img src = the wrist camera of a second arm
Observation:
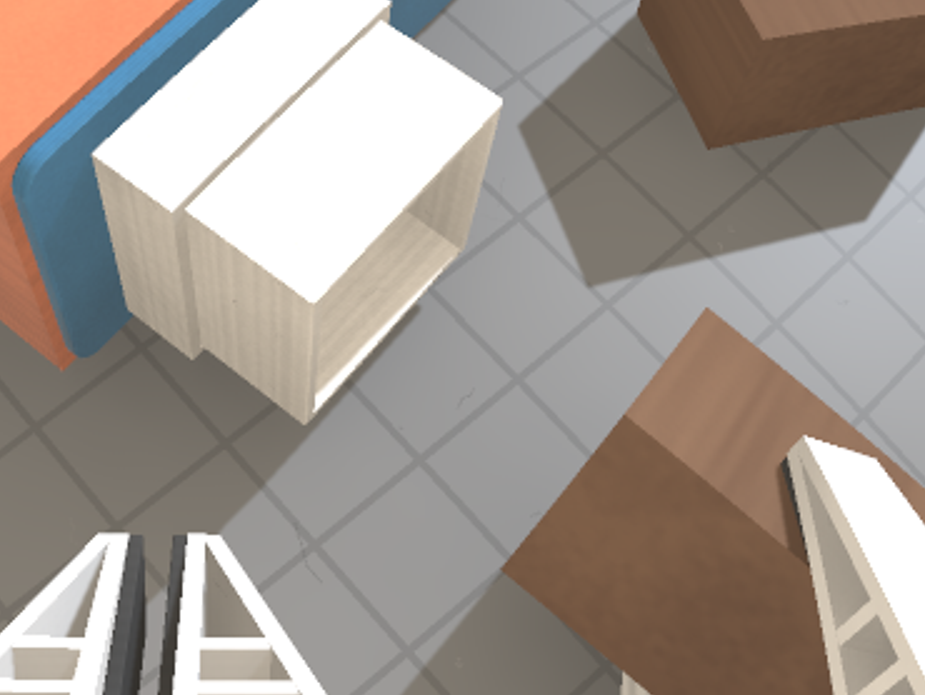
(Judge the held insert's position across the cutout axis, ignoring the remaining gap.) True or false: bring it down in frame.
False
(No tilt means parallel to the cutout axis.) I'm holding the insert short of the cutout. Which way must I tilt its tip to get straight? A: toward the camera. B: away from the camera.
B
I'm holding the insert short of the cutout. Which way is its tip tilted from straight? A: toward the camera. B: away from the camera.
A
